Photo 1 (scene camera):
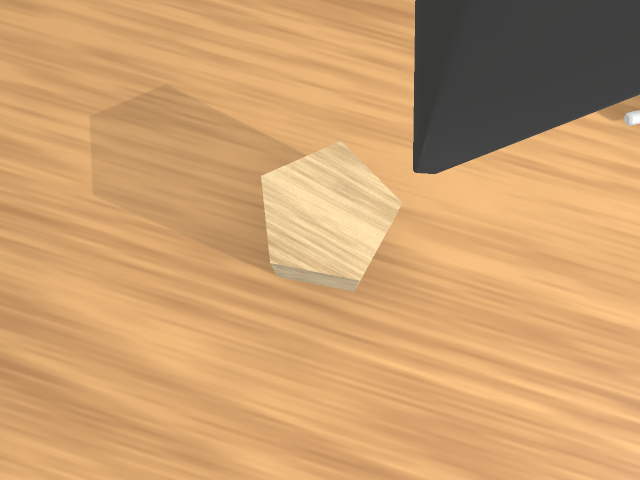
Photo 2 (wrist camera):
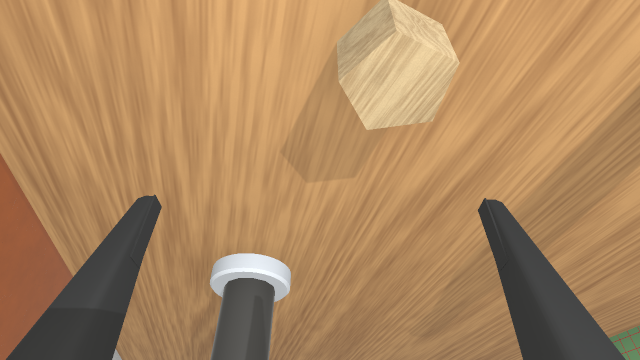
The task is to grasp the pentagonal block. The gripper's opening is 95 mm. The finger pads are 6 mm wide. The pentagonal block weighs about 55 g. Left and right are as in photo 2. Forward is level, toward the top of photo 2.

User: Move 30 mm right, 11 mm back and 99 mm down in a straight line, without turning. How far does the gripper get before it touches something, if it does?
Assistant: All the way
